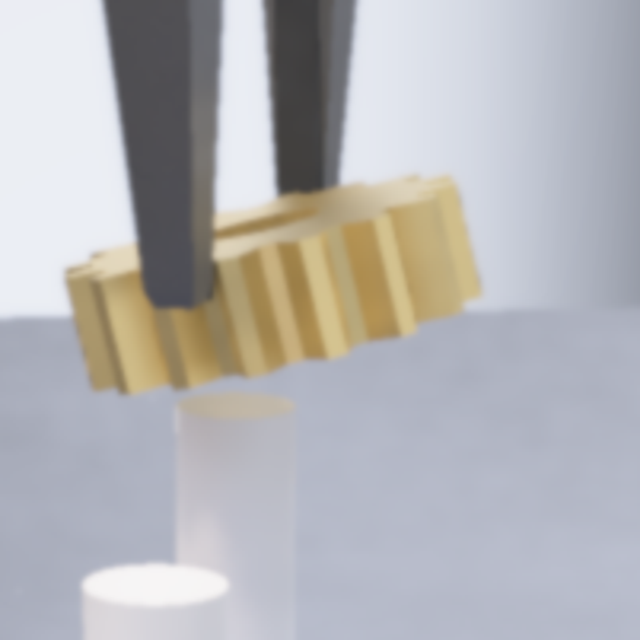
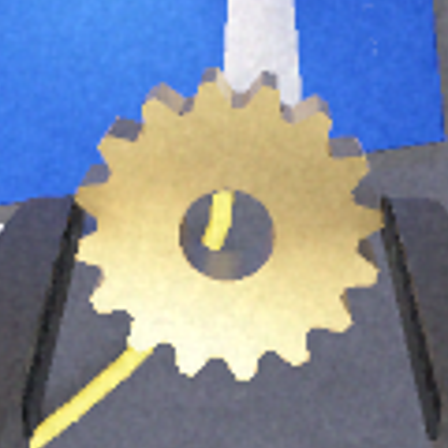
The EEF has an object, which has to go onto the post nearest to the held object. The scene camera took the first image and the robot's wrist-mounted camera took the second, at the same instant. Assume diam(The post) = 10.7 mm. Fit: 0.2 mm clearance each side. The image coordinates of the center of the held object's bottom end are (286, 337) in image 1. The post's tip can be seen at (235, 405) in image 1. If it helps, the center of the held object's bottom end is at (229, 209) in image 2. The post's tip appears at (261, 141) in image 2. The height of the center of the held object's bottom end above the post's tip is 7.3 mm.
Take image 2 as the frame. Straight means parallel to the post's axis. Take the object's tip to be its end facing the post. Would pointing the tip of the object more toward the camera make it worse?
No

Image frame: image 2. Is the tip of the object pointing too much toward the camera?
No

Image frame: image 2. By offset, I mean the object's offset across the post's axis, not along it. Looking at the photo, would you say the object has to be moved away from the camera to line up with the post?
No

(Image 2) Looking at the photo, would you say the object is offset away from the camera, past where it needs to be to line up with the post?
Yes

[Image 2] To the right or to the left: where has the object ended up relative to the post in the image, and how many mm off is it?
To the left, 3.8 mm
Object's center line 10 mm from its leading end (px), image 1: (259, 226)
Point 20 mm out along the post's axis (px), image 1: (236, 183)
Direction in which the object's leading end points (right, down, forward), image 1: [0.22, 0.94, 0.24]
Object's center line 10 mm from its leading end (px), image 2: (226, 235)
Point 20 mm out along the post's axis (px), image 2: (262, 226)
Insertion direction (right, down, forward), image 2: [0.03, -0.49, 0.87]
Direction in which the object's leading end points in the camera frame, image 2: [0.04, -0.26, 0.97]
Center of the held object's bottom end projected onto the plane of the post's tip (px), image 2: (231, 180)
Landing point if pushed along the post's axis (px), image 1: (286, 419)

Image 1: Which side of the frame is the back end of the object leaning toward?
Left

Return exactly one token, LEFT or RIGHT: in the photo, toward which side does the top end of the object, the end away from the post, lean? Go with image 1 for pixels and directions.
LEFT
